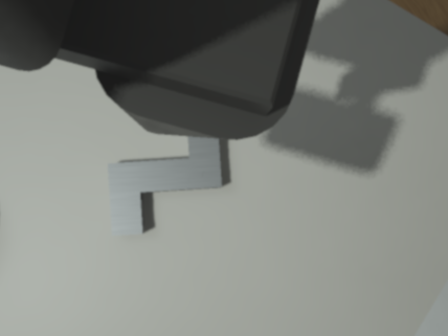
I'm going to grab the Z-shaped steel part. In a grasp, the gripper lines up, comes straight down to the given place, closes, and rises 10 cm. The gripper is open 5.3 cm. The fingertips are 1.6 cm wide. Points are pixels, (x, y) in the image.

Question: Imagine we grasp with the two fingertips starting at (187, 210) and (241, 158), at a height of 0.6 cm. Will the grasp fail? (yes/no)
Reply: yes
